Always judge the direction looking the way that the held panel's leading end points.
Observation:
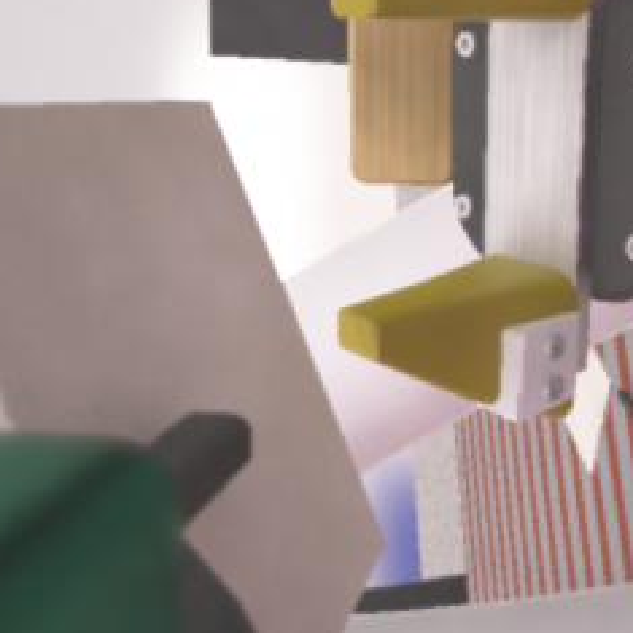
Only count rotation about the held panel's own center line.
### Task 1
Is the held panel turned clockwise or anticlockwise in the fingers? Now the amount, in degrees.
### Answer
anticlockwise, 22 degrees
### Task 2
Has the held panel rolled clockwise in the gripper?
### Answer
no
